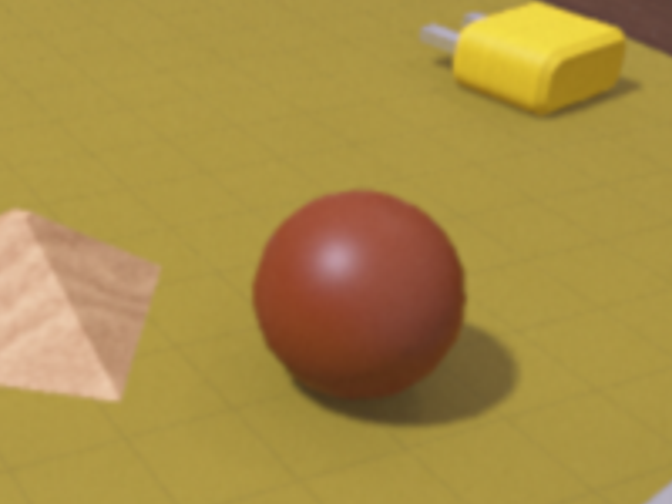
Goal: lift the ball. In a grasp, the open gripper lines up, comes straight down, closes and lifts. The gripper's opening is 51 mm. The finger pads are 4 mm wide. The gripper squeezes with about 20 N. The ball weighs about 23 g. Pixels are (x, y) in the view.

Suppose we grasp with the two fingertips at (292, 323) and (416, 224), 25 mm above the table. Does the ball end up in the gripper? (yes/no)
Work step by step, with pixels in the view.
Way in: clear.
The fingers overlap it by 16 mm from their tips.
Width at the pads: 39 mm
Once gripped, the pads press on it about 10° from head-on.
Weight: about 23 g
Center of mass: (357, 294), 1 mm horizontally from the middle of where it's gripped
The pads can hold that.
Answer: yes
